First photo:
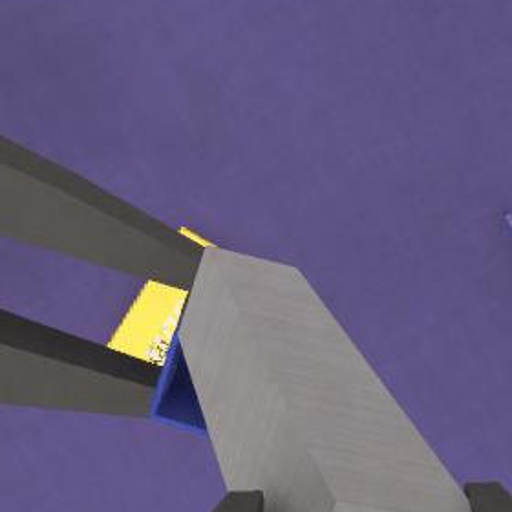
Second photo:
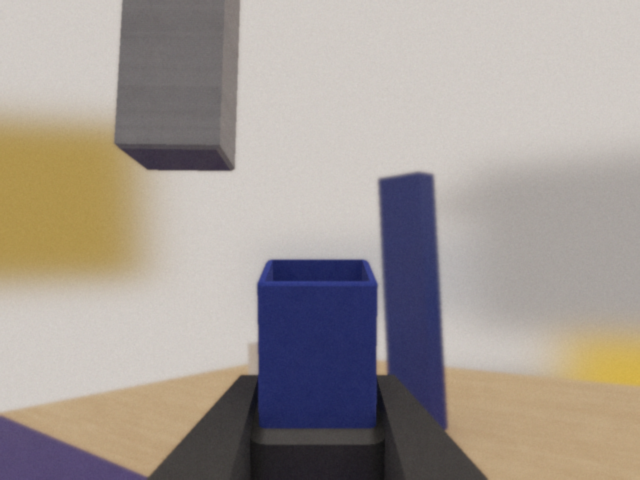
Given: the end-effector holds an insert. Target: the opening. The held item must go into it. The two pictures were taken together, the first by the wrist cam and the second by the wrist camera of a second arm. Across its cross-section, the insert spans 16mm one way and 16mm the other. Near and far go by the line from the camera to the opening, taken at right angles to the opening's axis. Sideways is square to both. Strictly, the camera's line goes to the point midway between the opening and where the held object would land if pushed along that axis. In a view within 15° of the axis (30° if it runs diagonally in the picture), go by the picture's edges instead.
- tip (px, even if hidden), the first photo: (237, 299)
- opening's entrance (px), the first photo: (208, 388)
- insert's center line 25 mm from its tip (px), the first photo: (265, 355)
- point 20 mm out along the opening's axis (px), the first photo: (194, 426)
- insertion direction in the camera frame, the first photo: [-0.02, -0.17, 0.99]
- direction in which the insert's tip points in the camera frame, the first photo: [-0.28, -0.26, 0.93]
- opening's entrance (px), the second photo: (317, 269)
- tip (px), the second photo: (179, 160)
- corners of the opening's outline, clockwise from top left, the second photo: (272, 260), (362, 260), (370, 281), (264, 281)
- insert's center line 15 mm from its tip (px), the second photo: (183, 73)
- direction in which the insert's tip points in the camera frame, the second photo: [-0.01, 0.99, -0.12]
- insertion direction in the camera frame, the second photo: [0.00, 0.99, 0.16]
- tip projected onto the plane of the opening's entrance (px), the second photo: (183, 269)
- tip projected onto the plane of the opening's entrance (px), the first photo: (246, 276)
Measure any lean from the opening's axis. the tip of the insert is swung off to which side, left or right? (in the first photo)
left
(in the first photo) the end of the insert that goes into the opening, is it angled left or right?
left
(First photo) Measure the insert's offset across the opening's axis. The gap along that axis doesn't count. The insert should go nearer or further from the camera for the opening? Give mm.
Further, 22.6 mm.
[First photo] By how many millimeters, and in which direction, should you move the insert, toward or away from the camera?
22.6 mm away from the camera
